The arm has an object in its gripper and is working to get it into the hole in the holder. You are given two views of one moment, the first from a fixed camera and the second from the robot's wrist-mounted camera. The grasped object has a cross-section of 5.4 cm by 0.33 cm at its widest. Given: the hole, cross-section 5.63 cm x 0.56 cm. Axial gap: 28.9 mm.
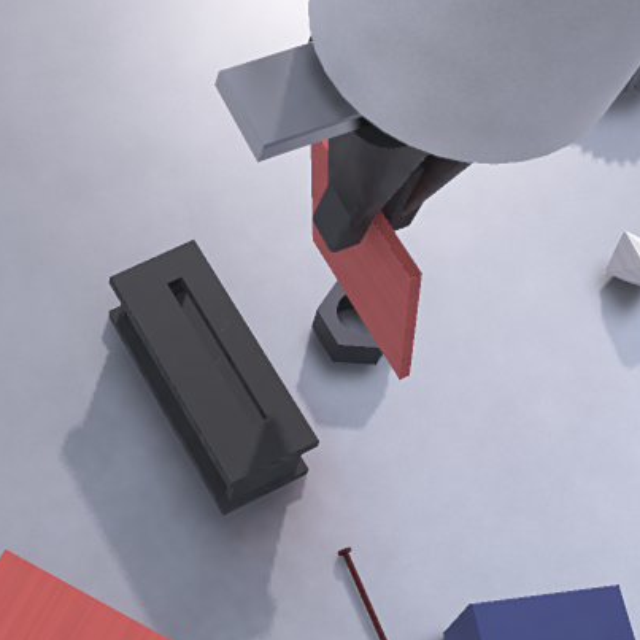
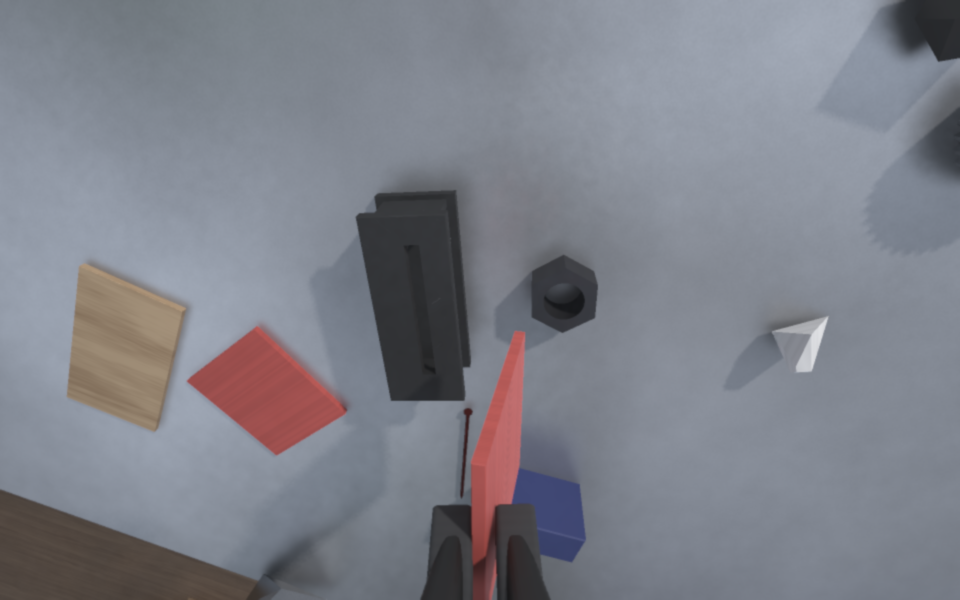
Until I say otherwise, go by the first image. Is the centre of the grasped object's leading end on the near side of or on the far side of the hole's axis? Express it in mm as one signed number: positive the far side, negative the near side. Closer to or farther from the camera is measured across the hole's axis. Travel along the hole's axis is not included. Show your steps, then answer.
The first image: leading end at [359, 306], hole at [216, 349]
The second image: leading end at [517, 401], hole at [420, 314]
Let g be the gap along the axis, d the offset away from the first image's camera, and s the offset to the right in the first image
s ≈ 39.1 mm
In the first image it looks 20.1 mm out along the axis: 0.44 g + 0.89 d - 0.09 s = 20.1
In the second image it looks 16.4 mm out along the axis: 0.53 g - 0.8 d + 0.28 s = 16.4
Solving: g = 28.8 mm, d = 12.3 mm
Final answer: 12.3

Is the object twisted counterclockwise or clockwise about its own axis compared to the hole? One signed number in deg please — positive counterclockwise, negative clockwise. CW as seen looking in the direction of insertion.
-3

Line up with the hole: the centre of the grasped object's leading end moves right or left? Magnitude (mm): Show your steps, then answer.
Leading end at [359, 306], hole at [216, 349]
Gap along the axis ≈ 28.9 mm
Pushed straight in, it lands at [344, 348]
Its miss has a component of 123.4 px right
Scale that way ≈ 3.15 px/mm
Offset = 123.4 / 3.15 = 39.2 mm
Final answer: left, 39.2 mm
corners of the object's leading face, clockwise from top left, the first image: [312, 240], [322, 236], [409, 375], [399, 380]
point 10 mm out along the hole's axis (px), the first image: [218, 335]
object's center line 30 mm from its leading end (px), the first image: [361, 256]
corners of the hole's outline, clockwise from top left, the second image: [403, 245], [419, 244], [436, 374], [422, 374]
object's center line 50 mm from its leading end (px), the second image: [488, 516]
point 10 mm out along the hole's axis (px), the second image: [415, 328]
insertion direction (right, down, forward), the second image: [0.08, -0.49, 0.87]
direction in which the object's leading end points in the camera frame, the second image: [0.21, -0.42, 0.88]
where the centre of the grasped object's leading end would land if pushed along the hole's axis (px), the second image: [518, 353]

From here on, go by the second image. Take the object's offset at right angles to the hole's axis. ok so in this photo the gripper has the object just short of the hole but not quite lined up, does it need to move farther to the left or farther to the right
farther to the left
